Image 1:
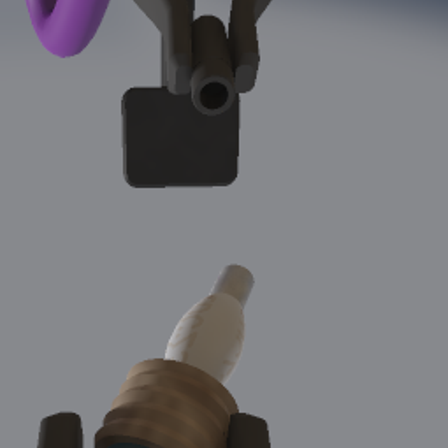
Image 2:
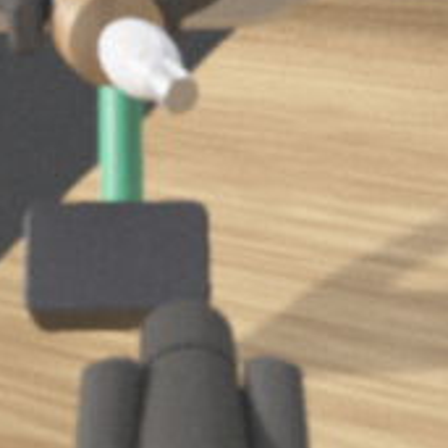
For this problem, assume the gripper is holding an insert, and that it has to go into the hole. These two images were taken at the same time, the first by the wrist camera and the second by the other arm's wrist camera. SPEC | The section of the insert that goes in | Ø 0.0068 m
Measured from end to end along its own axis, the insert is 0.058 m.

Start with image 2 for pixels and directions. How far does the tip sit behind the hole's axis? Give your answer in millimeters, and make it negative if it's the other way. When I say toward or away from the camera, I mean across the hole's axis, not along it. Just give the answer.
-2.9
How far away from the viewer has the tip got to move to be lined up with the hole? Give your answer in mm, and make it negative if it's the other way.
+2.9
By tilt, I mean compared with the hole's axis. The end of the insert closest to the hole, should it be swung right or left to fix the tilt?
It should be swung left.
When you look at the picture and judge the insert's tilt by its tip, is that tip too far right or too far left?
The tip is too far right.
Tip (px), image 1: x=237, y=277
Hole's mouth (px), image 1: x=213, y=95
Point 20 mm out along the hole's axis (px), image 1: x=219, y=143
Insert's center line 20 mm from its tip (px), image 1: x=202, y=354
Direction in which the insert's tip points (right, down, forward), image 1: [0.38, -0.72, 0.58]
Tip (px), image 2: x=181, y=95
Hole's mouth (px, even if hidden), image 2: x=186, y=336
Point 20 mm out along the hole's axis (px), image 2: x=181, y=240
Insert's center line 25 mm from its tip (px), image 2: x=126, y=47
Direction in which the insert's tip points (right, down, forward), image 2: [0.40, 0.48, -0.78]
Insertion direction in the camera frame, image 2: [0.03, 0.54, -0.84]
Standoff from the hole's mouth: 59.1 mm
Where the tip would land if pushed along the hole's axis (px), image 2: x=196, y=314
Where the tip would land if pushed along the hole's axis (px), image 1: x=217, y=107
